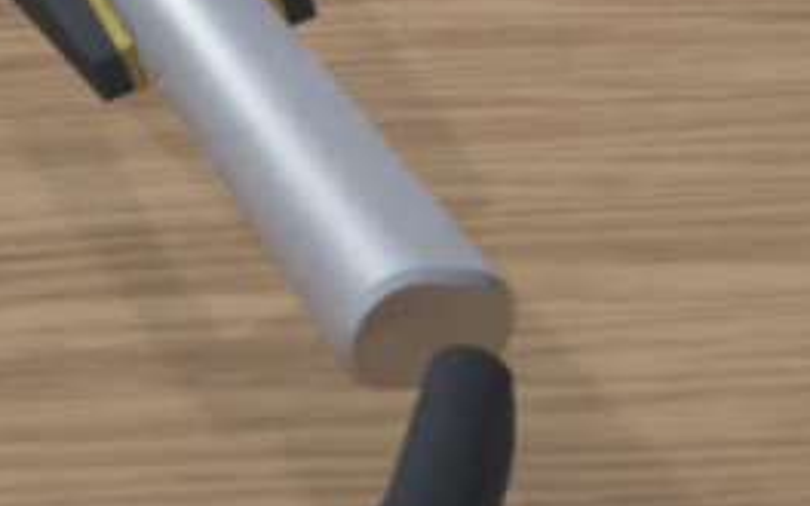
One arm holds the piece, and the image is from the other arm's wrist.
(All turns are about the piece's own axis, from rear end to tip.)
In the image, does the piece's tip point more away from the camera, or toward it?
Toward
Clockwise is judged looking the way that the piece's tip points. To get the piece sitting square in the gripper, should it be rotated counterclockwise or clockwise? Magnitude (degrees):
32 deg clockwise
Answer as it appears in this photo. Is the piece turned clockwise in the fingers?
Yes
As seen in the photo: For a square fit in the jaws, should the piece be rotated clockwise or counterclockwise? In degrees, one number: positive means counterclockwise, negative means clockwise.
+32
